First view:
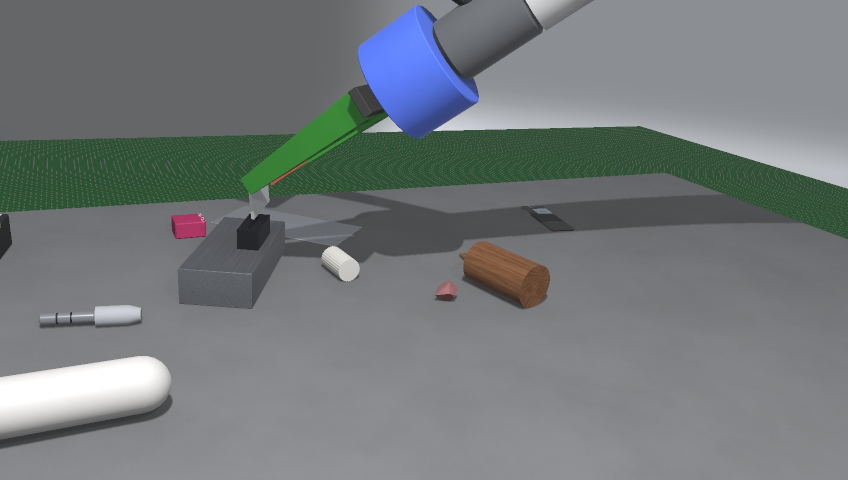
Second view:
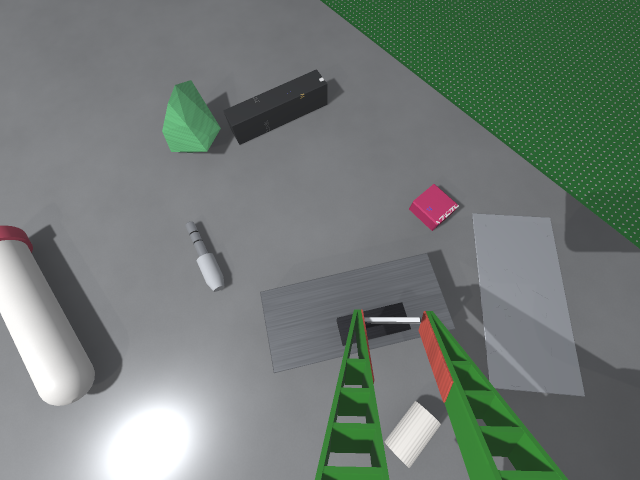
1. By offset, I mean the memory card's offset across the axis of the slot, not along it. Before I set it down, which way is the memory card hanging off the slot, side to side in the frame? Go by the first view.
Right

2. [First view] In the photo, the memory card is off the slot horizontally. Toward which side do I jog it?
The left side

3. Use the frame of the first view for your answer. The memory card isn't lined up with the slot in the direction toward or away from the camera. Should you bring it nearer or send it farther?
Nearer

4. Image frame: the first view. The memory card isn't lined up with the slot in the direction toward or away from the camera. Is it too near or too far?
Too far

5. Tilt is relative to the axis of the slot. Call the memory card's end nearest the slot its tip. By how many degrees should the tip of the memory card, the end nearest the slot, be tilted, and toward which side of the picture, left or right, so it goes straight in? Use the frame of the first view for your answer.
4° to the left

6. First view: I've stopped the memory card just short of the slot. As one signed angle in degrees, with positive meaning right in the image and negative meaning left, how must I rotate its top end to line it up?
4°

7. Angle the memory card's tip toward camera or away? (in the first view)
toward

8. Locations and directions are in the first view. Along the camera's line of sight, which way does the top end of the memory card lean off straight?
Toward the camera

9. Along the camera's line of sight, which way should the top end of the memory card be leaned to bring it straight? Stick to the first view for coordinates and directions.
Away from the camera

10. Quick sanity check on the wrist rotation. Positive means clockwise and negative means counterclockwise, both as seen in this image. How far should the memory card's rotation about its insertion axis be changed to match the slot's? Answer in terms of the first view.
-14°
